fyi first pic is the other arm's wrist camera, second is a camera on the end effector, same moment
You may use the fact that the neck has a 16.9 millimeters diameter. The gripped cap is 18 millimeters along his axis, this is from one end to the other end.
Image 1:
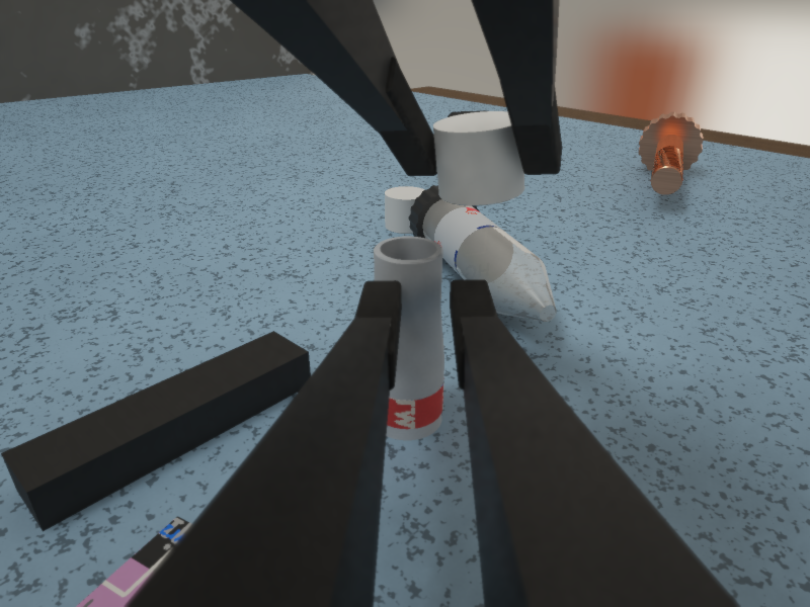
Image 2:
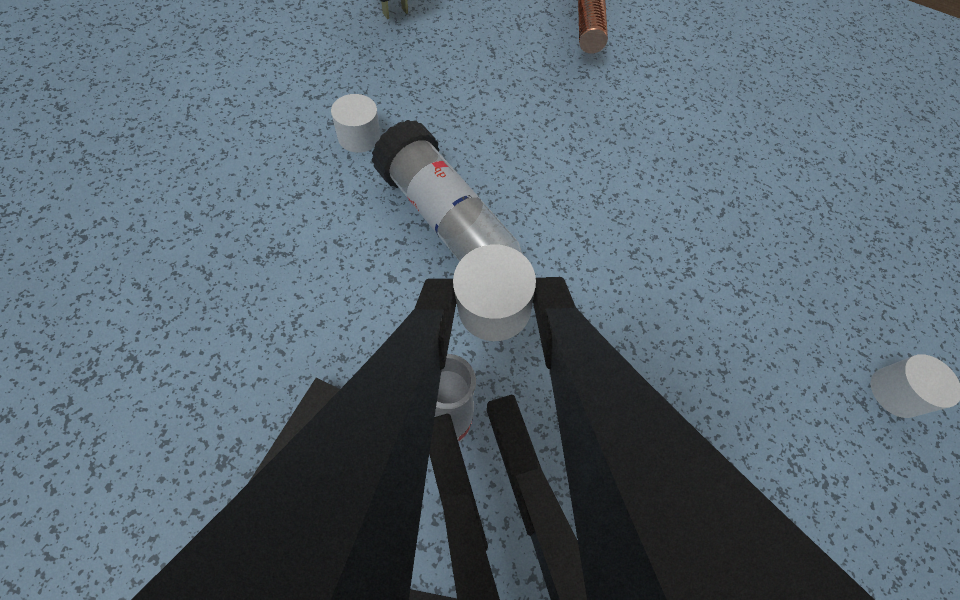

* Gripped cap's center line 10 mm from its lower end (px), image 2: [494, 292]
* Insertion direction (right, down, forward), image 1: [-0.01, 0.88, 0.47]
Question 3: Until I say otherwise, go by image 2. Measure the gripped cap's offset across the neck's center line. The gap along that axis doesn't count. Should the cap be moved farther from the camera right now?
No
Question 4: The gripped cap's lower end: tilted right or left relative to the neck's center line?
Right
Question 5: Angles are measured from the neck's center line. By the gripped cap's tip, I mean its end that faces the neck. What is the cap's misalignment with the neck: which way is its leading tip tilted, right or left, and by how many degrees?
Right, 6 degrees
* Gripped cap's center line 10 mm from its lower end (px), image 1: [479, 152]
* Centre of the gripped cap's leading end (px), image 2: [494, 306]
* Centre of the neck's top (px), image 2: [447, 380]
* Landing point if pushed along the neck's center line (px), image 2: [491, 320]
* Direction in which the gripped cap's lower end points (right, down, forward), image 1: [0.11, 0.87, 0.48]
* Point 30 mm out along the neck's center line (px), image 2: [449, 342]
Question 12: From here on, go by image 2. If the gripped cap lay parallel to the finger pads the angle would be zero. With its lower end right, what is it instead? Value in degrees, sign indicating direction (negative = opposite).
0
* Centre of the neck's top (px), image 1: [408, 248]
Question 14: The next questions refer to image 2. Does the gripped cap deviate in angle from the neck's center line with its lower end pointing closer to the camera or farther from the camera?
Farther
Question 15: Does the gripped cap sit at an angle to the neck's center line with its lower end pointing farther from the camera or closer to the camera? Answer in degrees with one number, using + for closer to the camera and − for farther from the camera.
-3
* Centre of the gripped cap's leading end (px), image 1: [481, 191]
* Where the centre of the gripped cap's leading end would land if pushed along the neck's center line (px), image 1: [479, 227]
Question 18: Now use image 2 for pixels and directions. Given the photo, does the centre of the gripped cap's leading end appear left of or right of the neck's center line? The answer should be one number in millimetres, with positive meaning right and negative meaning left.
10
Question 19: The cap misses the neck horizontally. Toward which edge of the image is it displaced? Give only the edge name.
right
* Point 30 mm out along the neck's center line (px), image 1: [409, 121]
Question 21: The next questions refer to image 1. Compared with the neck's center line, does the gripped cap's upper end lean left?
Yes
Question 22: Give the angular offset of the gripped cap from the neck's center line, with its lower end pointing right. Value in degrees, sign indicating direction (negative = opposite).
7
